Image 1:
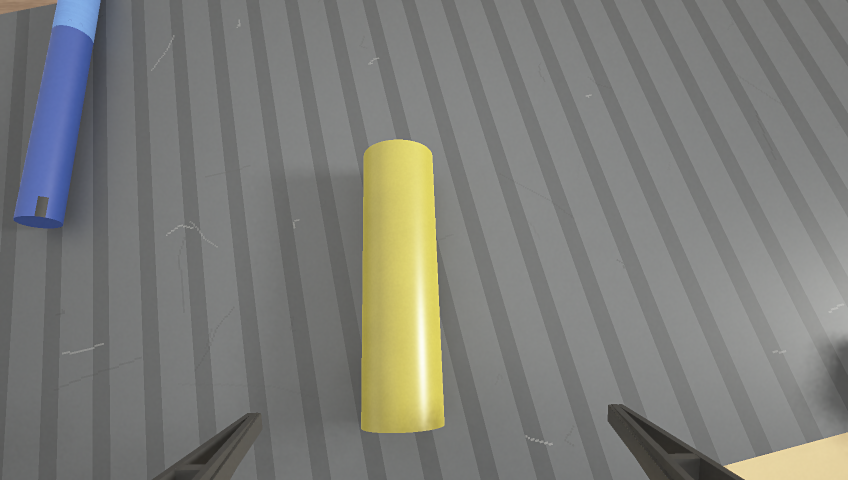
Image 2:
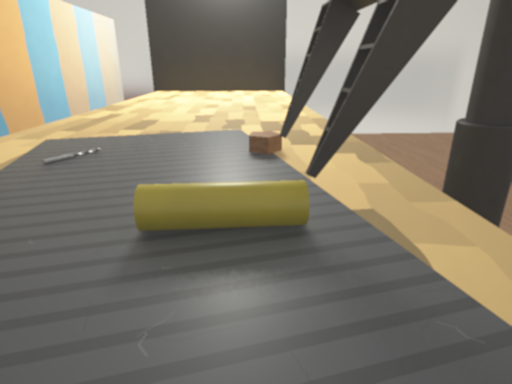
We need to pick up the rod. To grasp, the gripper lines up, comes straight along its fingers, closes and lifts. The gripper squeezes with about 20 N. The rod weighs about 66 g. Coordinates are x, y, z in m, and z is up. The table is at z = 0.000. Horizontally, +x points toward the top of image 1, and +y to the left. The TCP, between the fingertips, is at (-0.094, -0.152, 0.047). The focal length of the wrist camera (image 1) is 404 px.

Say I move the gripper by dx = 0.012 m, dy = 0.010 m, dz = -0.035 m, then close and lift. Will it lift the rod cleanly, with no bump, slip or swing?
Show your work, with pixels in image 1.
Open fingertips: (275, 373) and (537, 366)
Their height above the table: 0.012 m
Way in: clear.
The fingers overlap it by 0.021 m from their tips.
Width at the pads: 0.029 m
Once gripped, the pads press on it head-on.
Weight: about 66 g
Center of mass: (400, 278)
The pads can hold that.
Answer: Yes.

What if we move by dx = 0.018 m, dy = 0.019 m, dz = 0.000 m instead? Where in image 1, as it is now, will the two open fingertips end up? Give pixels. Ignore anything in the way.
(205, 355) and (534, 347)
